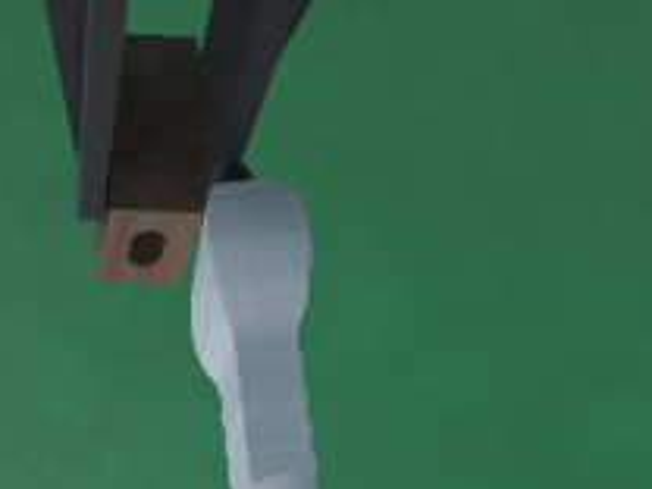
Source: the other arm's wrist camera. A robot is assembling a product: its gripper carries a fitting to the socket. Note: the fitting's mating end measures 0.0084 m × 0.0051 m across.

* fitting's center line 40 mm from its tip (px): [266, 446]
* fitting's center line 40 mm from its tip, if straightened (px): [242, 454]
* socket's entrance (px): [146, 249]
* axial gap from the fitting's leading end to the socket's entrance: 2.0 mm
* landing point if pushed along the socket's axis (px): [232, 162]
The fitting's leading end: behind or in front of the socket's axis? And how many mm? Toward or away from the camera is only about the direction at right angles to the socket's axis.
in front, 16.5 mm
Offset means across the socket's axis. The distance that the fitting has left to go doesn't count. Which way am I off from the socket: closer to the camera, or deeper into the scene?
Closer to the camera.
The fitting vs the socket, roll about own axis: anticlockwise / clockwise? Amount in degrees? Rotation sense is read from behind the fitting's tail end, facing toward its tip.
anticlockwise, 6°
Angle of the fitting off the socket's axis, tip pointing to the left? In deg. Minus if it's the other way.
4
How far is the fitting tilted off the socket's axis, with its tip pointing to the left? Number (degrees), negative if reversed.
4
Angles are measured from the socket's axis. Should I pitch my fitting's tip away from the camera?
No.
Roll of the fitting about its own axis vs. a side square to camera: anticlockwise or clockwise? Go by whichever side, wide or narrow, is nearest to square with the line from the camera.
clockwise
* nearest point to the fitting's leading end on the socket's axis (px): [146, 261]
